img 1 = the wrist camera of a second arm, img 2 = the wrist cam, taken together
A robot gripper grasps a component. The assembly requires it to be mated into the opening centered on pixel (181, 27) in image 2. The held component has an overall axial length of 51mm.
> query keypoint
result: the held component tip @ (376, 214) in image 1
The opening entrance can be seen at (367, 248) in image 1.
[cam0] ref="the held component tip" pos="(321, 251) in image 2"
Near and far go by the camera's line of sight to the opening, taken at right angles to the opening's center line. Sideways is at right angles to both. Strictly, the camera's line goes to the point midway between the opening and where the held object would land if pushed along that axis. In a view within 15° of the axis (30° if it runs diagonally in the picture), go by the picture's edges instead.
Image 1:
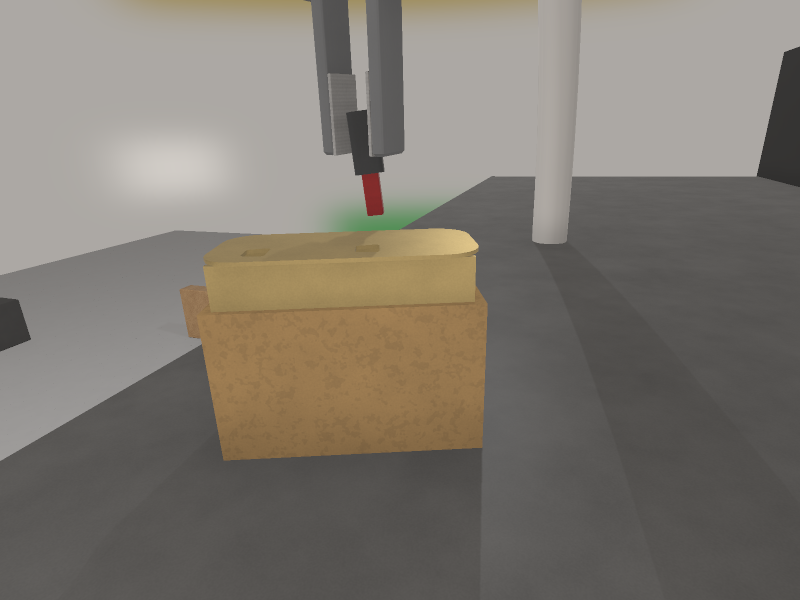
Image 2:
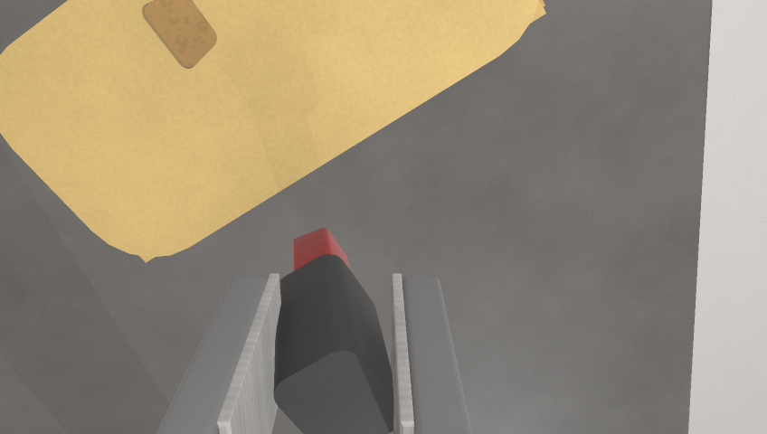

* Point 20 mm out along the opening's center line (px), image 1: (364, 201)
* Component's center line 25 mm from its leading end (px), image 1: (369, 166)
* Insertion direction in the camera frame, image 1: [0.03, 0.94, 0.34]
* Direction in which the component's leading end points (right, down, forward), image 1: [0.13, 0.95, 0.30]
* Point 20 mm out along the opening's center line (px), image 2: (150, 42)
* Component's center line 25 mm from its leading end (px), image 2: (328, 311)
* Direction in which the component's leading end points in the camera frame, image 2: [-0.15, -0.42, 0.90]
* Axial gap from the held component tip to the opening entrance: 6 mm
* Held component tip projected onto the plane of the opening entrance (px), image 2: (323, 239)
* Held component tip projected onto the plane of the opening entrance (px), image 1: (376, 224)
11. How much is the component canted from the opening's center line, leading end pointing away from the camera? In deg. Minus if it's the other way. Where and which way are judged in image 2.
3
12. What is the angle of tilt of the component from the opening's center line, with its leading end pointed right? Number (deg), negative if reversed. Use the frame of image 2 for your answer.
-5
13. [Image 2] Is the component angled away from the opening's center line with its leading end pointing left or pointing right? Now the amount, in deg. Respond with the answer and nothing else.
5° left
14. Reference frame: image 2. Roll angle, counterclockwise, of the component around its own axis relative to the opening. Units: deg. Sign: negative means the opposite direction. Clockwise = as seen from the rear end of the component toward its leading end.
-2
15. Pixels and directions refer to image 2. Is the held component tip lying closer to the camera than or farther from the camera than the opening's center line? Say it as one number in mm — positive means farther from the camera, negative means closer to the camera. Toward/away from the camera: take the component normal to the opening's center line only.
30
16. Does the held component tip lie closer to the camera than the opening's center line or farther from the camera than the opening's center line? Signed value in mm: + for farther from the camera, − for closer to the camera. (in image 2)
30
